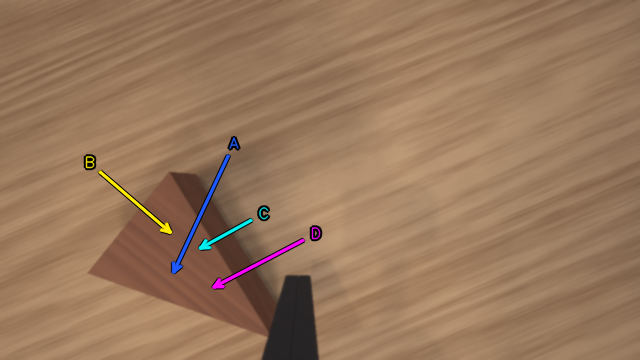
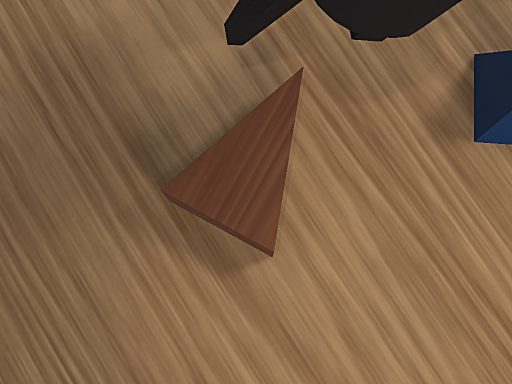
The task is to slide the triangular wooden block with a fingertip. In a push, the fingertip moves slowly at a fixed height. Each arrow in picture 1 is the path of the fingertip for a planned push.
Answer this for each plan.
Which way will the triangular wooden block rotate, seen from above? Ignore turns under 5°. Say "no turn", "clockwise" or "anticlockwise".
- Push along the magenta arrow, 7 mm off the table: clockwise
